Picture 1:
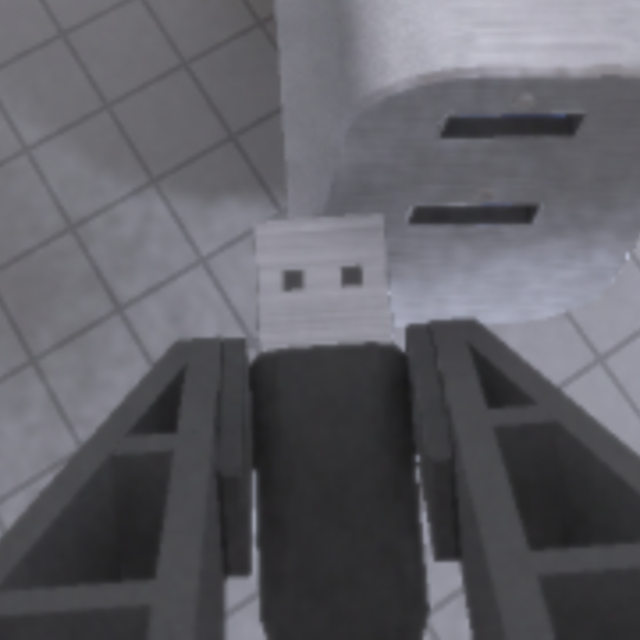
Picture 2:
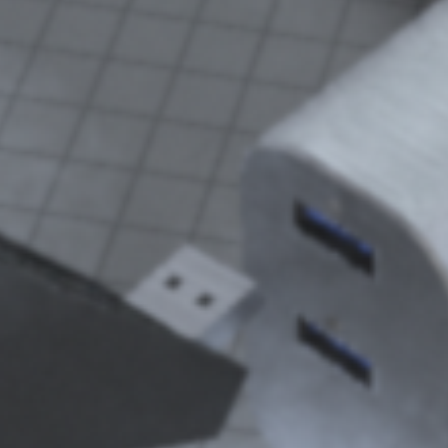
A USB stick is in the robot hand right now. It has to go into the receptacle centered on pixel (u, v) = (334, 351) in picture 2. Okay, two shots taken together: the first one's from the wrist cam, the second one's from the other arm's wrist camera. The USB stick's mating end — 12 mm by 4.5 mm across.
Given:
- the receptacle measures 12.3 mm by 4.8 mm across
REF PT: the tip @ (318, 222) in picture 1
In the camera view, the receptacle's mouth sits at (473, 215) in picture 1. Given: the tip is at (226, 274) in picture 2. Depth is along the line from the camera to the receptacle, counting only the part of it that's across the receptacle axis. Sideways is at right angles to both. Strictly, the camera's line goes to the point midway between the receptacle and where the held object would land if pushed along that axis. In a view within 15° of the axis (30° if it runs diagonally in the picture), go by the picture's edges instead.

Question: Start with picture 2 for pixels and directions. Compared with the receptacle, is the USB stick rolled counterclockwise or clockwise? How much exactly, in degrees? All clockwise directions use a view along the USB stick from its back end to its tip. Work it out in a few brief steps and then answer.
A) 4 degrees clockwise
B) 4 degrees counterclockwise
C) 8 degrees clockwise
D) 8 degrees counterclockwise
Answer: Across its tip, its midline runs from (190, 254) to (262, 295)
Matched to the receptacle, that would run from (189, 250) to (263, 299)
So it's rolled about 8° counterclockwise
Final answer: D

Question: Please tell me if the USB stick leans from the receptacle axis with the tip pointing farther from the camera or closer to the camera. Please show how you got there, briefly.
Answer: Tip at (226, 274)
10 mm back along its center line: (167, 327)
If it were straight, that would be at (166, 322)
The difference has a component of 2.8 px farther from the camera
At about 3.85 px/mm, that's 2.8 / 3.85 = 0.7 mm
Its back end leans asin(0.7 / 10) = 4° that way, so its tip points closer to the camera
Final answer: closer

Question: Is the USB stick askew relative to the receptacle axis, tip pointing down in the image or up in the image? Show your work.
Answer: Tip at (226, 274)
10 mm back along its center line: (167, 327)
If it were straight, that would be at (166, 322)
The difference has a component of 4.5 px down in the image
At about 8.57 px/mm, that's 4.5 / 8.57 = 0.5 mm
Its back end leans asin(0.5 / 10) = 3° that way, so its tip points up in the image
Final answer: up

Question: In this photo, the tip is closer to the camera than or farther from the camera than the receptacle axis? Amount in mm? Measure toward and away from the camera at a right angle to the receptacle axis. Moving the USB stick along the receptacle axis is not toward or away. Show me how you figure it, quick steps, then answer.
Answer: Picture 2: tip at (226, 274), receptacle at (334, 351)
Picture 1: tip at (318, 222), receptacle at (473, 215)
Let g be the gap along the axis, d the offset away from picture 2's camera, and s the offset downward in picture 2
s ≈ -15.2 mm
In picture 2 it looks 3.9 mm out along the axis: 0.88 g + 0.48 d + 0.01 s = 3.9
In picture 1 it looks -14.3 mm across the axis (right is positive): -0.7 d + 0.72 s = -14.3
Solving: g = 2.0 mm, d = 4.8 mm
Final answer: farther, 4.8 mm
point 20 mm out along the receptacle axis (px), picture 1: (500, 432)
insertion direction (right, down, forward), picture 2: [0.62, -0.52, 0.58]
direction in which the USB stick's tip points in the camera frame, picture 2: [0.62, -0.59, 0.52]
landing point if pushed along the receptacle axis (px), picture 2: (237, 265)
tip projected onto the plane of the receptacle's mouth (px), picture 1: (317, 202)
